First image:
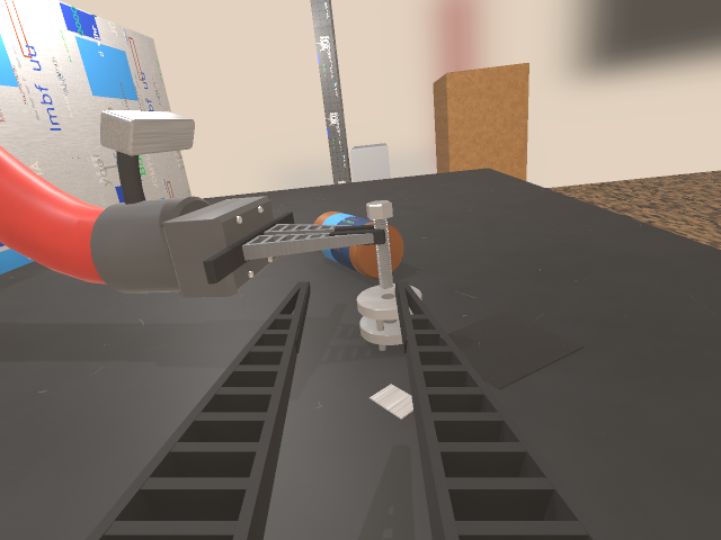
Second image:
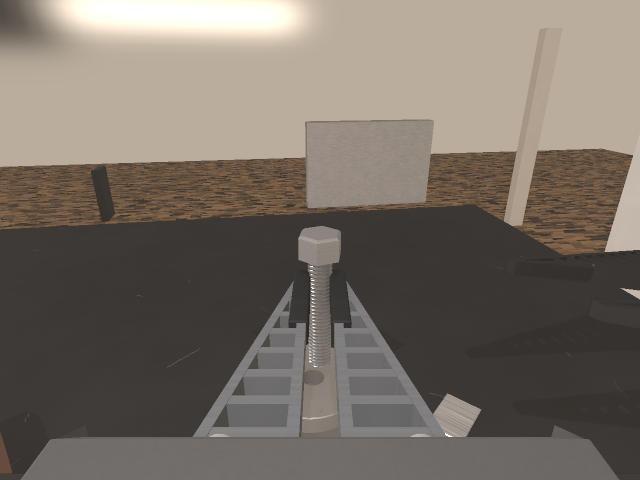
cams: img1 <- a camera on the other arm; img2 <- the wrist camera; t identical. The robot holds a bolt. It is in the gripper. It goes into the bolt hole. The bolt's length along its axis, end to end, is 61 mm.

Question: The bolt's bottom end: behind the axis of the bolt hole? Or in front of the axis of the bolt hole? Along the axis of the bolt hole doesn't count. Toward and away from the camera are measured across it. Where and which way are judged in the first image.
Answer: In front

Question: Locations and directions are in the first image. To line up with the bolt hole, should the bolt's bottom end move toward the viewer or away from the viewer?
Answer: Away

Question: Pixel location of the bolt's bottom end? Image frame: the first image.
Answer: (386, 286)

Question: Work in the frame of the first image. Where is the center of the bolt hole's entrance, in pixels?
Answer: (388, 296)

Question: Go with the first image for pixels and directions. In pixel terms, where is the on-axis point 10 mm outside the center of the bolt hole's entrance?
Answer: (387, 283)

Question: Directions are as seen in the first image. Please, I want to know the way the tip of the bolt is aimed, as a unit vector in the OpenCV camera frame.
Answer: [0.11, 0.94, 0.32]

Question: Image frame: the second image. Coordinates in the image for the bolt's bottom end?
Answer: (319, 360)

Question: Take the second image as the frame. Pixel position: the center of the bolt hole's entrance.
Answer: (312, 377)

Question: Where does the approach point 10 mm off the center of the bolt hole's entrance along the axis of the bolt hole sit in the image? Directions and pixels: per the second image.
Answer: (312, 359)

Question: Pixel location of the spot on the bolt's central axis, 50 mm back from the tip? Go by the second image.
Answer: (320, 258)

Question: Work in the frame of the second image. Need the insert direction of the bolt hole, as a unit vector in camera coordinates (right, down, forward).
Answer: [0.00, 0.92, 0.38]

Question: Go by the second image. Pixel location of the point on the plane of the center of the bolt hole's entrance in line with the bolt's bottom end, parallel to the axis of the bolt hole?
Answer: (319, 377)

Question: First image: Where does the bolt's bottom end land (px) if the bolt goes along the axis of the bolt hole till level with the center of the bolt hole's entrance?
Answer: (387, 298)
